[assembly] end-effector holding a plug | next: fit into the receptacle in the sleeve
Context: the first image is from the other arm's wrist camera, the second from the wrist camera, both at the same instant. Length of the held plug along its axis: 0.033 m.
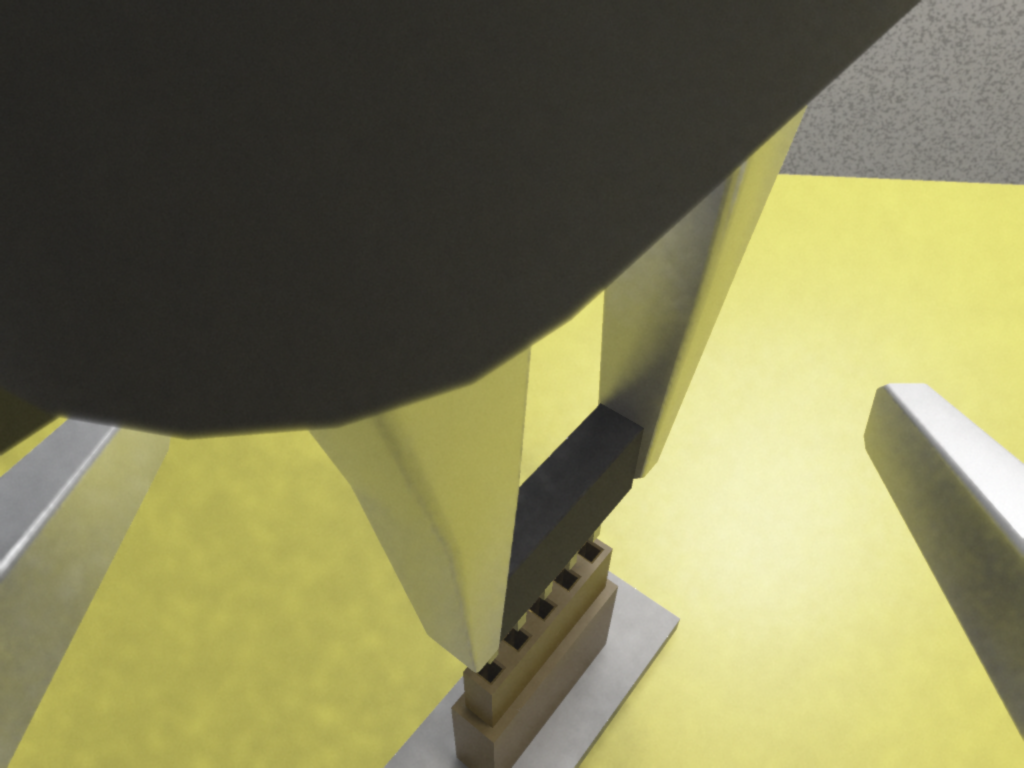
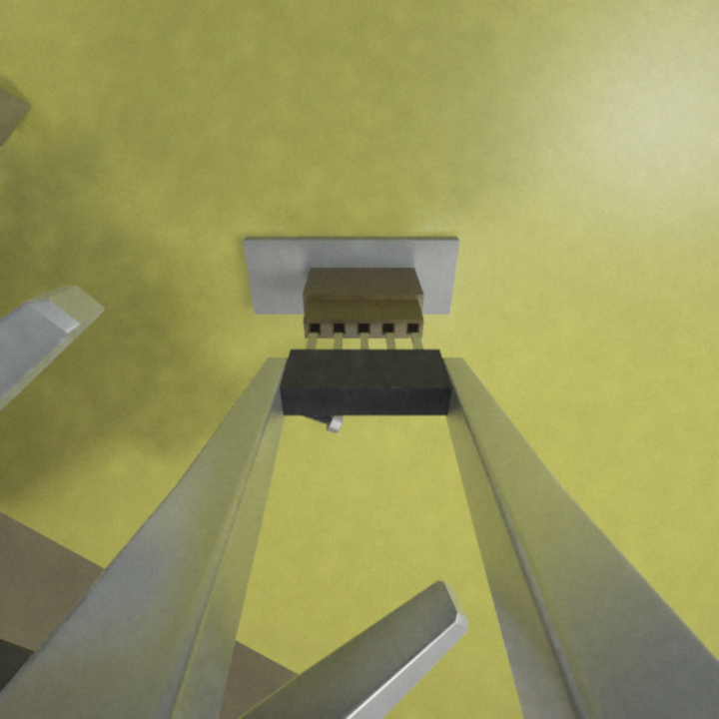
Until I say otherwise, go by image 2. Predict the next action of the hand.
It's lined up and straight, so guide it straight in.
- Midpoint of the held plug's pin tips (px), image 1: [542, 592]
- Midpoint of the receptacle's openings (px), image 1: [541, 606]
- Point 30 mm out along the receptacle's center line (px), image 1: [548, 520]
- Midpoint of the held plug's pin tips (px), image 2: [364, 336]
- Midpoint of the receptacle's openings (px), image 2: [363, 329]
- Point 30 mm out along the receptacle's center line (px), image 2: [364, 382]
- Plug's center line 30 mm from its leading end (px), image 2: [365, 394]
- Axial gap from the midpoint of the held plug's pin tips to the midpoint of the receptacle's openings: 5.2 mm
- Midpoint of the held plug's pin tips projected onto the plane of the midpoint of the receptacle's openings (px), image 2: [364, 328]
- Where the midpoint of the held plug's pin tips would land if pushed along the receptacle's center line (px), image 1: [541, 605]
